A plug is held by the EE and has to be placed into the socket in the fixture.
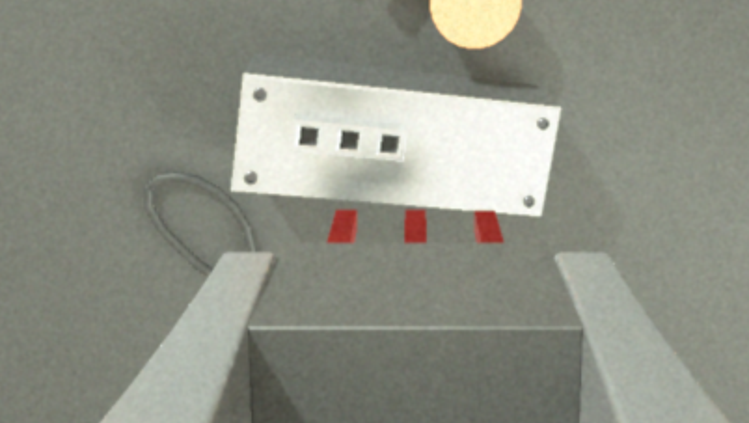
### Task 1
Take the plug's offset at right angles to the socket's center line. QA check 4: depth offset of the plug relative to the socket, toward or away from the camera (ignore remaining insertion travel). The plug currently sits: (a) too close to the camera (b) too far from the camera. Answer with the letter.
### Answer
a
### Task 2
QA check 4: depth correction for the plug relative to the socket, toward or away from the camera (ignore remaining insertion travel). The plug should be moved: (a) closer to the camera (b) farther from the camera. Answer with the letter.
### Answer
b
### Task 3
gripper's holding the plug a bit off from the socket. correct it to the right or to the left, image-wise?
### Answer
to the left
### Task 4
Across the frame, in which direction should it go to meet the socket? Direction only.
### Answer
left
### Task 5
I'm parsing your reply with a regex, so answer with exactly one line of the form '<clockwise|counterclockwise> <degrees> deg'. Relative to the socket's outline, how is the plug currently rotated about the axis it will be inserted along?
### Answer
counterclockwise 8 deg
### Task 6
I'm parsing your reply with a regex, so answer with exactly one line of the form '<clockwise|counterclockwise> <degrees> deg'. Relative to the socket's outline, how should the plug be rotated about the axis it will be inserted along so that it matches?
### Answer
clockwise 8 deg
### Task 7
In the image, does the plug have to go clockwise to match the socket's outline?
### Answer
Yes.
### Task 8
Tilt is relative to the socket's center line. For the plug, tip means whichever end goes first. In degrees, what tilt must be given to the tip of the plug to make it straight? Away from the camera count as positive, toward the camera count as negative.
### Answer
-3°
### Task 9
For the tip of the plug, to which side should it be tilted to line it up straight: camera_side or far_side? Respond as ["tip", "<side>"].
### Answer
["tip", "camera_side"]
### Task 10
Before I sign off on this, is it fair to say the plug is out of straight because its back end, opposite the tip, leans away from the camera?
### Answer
No
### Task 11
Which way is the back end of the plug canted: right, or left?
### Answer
It's canted left.
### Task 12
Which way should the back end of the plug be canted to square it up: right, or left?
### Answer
It should be canted right.
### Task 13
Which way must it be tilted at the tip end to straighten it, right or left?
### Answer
left
